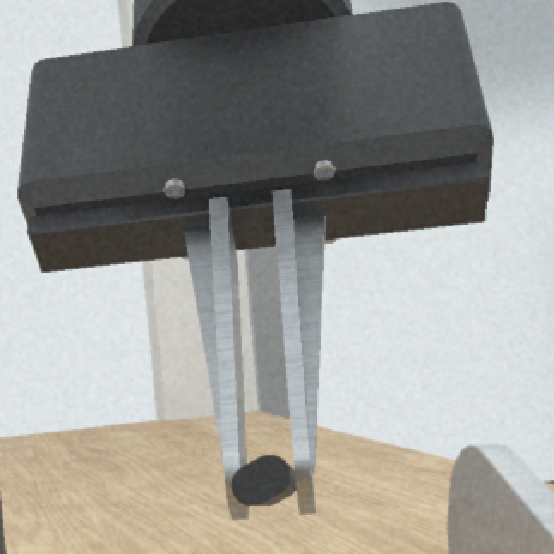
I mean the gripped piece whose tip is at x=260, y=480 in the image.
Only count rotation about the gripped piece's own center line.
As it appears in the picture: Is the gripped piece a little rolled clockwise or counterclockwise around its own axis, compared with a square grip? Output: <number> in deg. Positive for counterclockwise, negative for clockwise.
24
